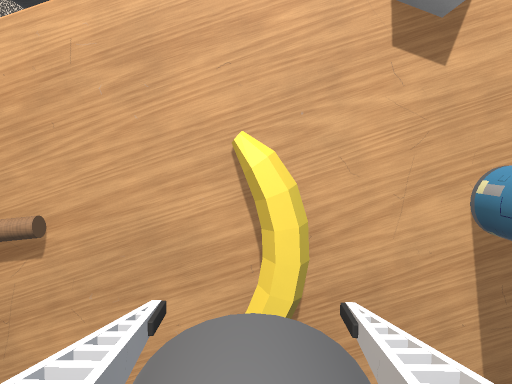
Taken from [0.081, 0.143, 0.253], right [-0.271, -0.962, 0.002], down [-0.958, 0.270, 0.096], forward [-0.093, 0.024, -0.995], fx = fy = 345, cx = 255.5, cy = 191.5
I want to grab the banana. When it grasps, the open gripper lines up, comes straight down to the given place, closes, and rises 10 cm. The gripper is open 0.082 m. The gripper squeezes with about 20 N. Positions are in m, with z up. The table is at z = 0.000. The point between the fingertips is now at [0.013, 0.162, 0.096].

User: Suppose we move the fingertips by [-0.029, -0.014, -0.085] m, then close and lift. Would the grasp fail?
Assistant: No.

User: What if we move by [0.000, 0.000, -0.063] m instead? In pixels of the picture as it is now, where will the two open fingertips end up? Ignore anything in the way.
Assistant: [191, 265] and [316, 266]

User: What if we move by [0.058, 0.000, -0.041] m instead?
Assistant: [155, 183] and [297, 185]
